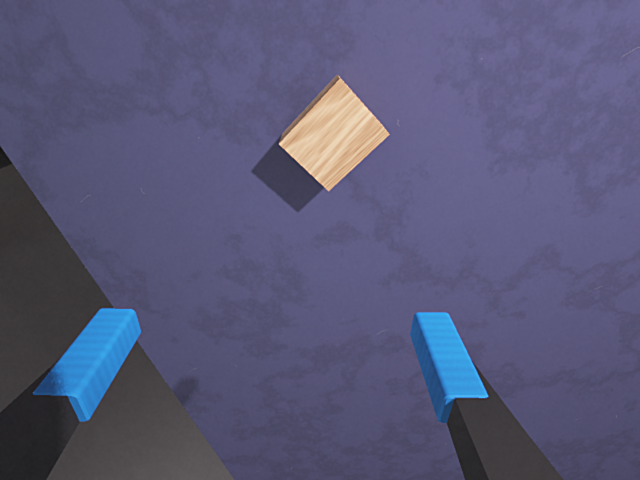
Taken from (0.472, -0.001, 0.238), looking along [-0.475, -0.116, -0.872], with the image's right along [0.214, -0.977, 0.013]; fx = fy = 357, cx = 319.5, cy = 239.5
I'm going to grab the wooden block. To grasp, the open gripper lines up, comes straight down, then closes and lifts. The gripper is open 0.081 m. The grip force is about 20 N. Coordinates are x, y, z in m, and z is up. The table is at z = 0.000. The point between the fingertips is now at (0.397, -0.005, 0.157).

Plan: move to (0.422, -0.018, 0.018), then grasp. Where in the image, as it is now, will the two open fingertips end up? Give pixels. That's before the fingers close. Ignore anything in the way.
(258, 137) and (392, 141)

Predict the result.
It's held firmly, and lifts cleanly.

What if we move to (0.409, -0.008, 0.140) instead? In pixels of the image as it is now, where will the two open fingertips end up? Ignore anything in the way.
(171, 261) and (421, 265)

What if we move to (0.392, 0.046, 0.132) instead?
(16, 261) and (251, 264)

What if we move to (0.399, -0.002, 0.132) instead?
(161, 270) and (390, 273)

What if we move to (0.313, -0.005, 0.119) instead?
(175, 395) and (337, 396)

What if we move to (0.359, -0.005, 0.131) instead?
(168, 347) and (365, 349)

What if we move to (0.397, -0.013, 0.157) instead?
(167, 325) and (437, 328)

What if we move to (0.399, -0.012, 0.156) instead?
(163, 318) and (433, 321)
